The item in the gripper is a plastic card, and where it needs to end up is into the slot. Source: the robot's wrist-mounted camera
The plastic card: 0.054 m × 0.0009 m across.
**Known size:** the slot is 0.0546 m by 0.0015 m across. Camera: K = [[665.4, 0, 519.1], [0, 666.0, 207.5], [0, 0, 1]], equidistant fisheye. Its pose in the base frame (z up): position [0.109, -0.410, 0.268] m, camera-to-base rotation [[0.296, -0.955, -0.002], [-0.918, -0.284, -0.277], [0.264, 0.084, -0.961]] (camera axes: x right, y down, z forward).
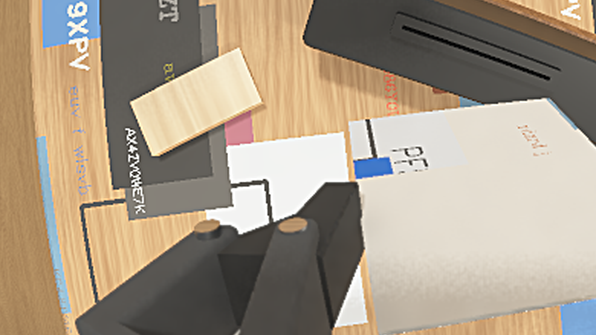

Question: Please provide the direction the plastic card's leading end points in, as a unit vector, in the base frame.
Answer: [0.36, 0.15, -0.92]
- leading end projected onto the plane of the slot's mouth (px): [448, 51]
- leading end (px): [451, 110]
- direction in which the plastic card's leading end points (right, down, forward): [-0.27, -0.47, 0.84]
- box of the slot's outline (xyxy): [403, 25, 548, 80]
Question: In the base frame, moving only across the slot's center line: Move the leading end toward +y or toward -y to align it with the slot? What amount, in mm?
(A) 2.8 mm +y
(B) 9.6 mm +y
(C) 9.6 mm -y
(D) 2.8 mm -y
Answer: C
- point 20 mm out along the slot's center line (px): [480, 70]
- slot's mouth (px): [477, 52]
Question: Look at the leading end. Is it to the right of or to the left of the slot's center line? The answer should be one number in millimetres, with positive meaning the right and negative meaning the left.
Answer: -9.9
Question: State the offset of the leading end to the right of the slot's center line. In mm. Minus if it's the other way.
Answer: -9.9
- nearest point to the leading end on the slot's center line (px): [489, 111]
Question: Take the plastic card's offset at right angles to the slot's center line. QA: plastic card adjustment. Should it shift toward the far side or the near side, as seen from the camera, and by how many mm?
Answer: Far side, 1.7 mm
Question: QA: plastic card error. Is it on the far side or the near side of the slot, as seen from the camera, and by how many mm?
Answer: Near side, 1.7 mm
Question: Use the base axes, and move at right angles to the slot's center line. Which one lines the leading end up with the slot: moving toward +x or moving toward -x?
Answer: +x
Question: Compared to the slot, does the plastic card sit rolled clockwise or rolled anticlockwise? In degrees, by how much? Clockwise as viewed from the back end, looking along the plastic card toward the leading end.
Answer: 23.1° anticlockwise
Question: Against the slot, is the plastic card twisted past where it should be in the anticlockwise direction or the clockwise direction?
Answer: anticlockwise
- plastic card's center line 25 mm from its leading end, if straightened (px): [453, 148]
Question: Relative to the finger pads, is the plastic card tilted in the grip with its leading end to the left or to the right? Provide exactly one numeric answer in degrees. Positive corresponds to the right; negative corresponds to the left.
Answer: -15.6
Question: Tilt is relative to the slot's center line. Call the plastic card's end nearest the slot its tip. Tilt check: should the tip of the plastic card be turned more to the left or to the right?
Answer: right
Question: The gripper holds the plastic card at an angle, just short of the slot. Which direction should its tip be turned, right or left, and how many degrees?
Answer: Right, 9.4 degrees
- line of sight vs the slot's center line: 16.0°
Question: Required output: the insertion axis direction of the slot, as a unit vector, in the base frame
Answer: [0.43, 0.00, -0.90]
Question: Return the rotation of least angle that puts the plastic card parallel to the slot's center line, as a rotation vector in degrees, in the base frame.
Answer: [-8, -4, -4]
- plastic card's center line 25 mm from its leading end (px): [470, 147]
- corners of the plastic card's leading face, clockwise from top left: [353, 120], [544, 98], [544, 101], [354, 124]
